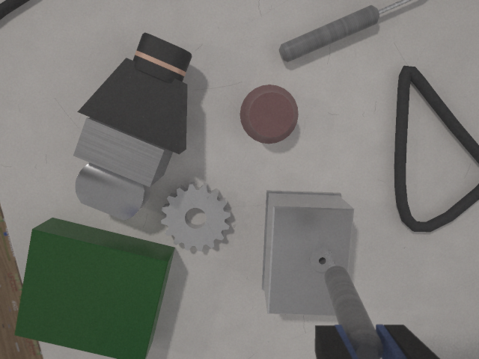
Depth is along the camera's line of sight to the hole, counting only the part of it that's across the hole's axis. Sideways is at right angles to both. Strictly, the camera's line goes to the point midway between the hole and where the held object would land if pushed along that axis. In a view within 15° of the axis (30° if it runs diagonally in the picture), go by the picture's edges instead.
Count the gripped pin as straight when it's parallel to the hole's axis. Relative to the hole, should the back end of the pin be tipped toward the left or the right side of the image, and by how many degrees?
Toward the right side, 4 degrees
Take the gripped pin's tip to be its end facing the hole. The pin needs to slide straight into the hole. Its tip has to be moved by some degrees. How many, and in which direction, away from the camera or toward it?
3 degrees, toward the camera.
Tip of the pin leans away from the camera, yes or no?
Yes
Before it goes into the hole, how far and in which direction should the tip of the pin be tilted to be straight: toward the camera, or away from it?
3° toward the camera
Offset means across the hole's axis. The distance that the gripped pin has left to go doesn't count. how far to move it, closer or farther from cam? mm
farther, 4.1 mm
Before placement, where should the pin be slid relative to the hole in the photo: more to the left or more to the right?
It should be slid more to the left.
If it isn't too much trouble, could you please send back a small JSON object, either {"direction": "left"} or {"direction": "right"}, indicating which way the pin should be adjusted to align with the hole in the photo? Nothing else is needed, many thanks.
{"direction": "left"}
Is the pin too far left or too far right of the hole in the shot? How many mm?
Right, 4.1 mm
